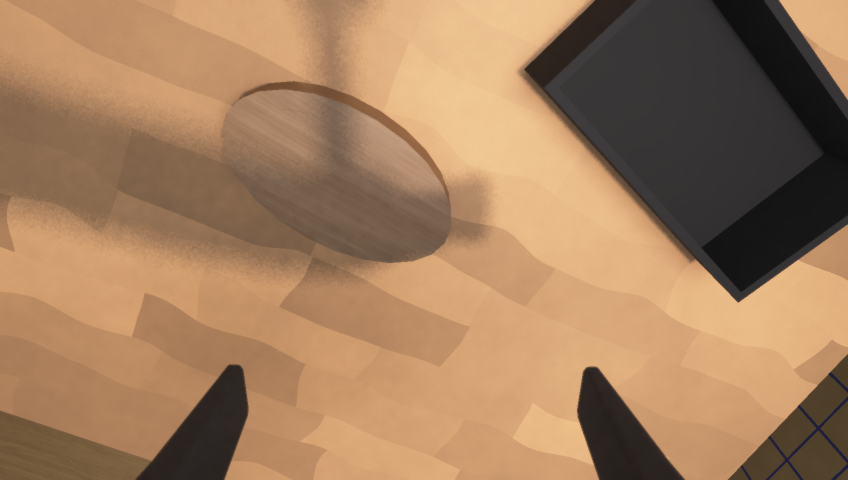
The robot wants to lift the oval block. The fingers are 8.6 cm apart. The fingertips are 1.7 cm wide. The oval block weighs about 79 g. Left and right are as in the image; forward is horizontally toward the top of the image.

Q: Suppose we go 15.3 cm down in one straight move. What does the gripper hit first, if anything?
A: The oval block
